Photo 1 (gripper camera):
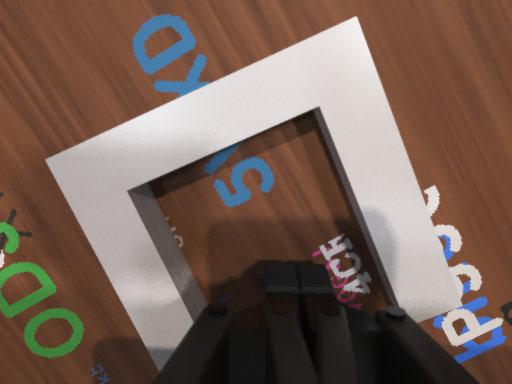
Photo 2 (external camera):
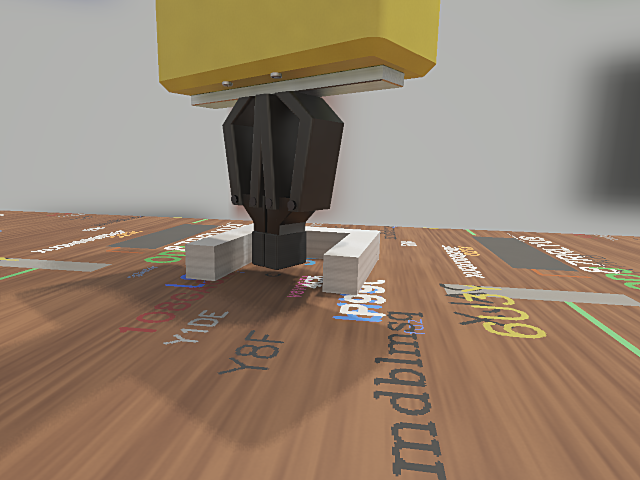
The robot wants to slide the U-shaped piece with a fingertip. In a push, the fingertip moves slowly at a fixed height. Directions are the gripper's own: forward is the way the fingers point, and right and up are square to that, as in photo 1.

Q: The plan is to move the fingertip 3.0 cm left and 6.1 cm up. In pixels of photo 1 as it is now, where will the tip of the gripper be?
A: (197, 101)

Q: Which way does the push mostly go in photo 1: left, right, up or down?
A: up

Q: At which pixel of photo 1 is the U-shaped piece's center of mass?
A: (248, 199)

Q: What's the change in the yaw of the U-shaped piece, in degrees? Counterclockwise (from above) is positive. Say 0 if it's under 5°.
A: 0
